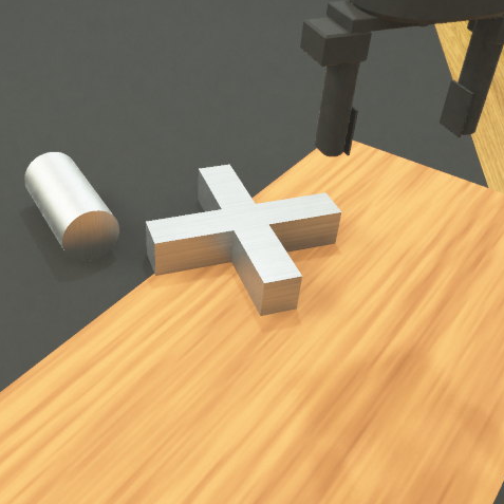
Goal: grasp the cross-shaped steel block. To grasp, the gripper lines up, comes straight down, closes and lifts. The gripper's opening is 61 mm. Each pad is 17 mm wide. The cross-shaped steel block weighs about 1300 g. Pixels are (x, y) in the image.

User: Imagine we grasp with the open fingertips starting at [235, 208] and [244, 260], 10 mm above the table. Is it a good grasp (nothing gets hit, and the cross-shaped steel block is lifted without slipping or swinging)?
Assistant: No
